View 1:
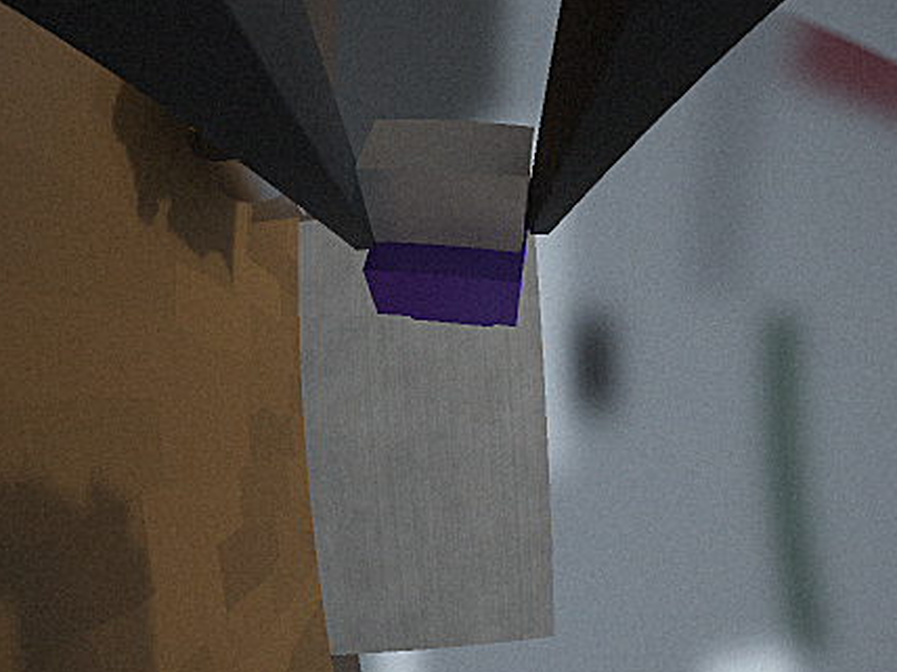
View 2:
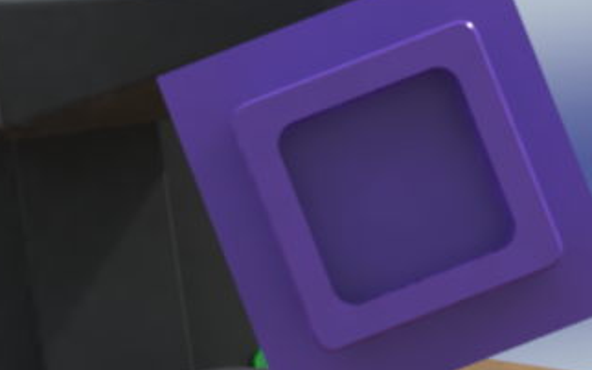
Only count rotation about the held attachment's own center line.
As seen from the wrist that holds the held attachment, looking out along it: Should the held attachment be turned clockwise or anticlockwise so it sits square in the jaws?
anticlockwise
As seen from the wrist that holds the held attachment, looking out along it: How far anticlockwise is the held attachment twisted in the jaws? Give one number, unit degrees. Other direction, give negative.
-12.8
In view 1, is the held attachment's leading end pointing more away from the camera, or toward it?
away
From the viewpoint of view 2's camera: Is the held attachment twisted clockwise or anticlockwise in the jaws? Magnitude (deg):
anticlockwise, 12.8°
